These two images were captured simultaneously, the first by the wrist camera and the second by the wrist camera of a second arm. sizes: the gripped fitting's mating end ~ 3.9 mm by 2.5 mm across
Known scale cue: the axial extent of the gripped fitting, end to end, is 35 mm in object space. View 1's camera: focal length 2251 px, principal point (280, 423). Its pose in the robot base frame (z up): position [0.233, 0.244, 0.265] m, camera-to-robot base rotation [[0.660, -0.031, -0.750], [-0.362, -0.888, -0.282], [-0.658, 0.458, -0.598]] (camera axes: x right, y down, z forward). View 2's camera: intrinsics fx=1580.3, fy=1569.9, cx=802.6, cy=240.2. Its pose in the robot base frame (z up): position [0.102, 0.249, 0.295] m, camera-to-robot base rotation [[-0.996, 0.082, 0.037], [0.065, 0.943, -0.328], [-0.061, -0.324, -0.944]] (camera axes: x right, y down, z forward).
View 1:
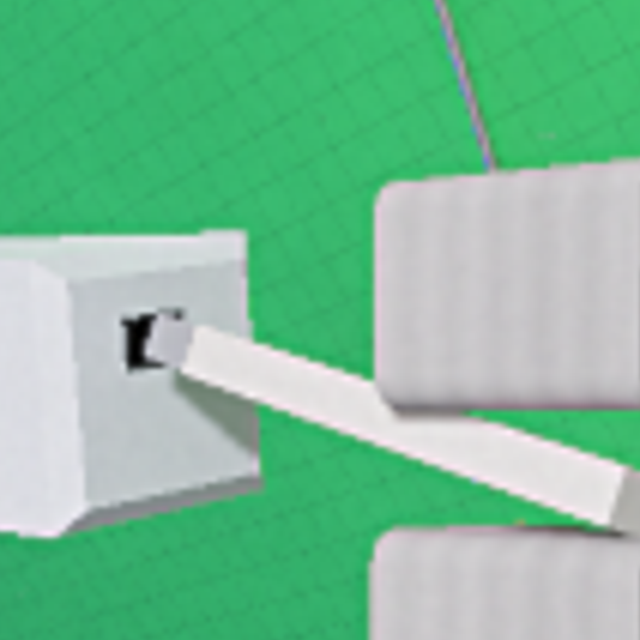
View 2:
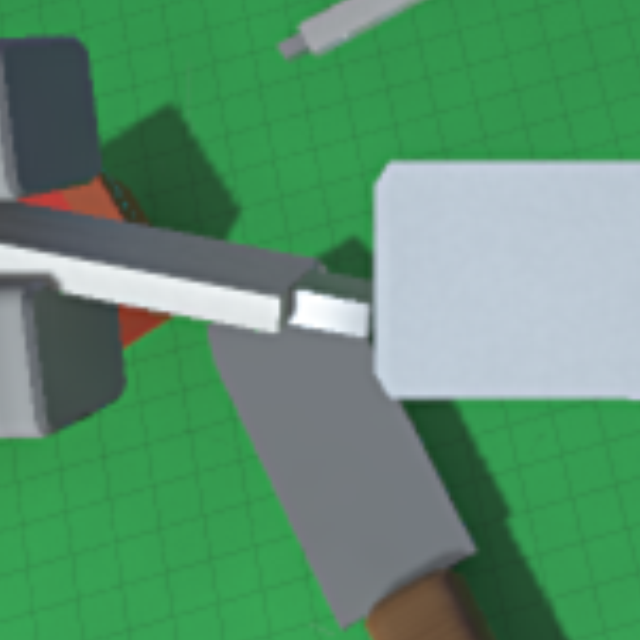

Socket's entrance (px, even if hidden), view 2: (403, 311)
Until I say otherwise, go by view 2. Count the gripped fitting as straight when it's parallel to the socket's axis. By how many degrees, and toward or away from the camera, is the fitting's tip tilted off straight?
3 degrees, away from the camera.
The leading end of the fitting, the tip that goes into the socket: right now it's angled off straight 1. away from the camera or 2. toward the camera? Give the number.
1
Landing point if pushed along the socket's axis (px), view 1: (154, 341)
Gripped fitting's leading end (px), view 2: (378, 310)
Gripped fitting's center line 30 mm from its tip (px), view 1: (577, 481)
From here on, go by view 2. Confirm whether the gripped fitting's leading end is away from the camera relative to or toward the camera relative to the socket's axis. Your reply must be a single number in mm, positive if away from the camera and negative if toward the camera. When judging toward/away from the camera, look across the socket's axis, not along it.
0.0
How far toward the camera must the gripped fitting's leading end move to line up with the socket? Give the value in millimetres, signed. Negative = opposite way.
0.0
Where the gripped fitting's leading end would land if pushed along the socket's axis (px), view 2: (403, 310)
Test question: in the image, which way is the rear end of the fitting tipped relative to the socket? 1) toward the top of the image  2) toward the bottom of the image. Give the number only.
1
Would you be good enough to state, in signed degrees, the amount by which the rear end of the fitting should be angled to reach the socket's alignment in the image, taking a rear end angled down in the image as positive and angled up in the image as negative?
+11°
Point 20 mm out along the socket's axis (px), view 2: (122, 310)
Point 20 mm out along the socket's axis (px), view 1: (413, 348)
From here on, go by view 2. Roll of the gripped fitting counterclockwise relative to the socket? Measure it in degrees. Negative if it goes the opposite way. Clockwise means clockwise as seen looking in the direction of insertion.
-20
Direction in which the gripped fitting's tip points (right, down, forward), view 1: [-0.65, -0.24, 0.72]
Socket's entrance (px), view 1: (154, 340)
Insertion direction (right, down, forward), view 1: [-0.68, -0.05, 0.73]
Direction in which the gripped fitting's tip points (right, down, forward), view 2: [0.98, 0.19, -0.01]
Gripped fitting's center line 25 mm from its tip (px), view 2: (26, 242)
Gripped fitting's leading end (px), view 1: (175, 342)
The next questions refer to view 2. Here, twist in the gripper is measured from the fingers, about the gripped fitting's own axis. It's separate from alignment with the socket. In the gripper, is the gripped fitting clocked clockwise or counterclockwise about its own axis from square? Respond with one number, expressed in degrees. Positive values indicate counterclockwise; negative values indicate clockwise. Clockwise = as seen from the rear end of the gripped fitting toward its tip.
-12
